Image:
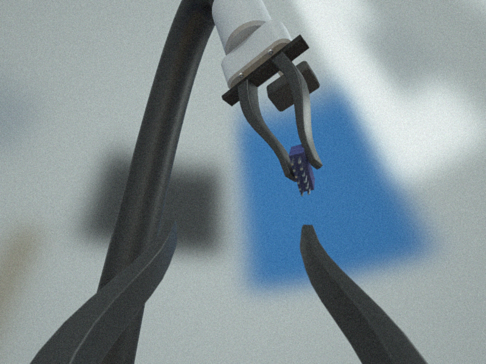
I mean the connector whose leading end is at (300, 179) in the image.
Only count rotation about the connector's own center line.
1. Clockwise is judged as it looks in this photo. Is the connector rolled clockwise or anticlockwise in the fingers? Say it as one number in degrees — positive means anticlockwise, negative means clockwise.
-18
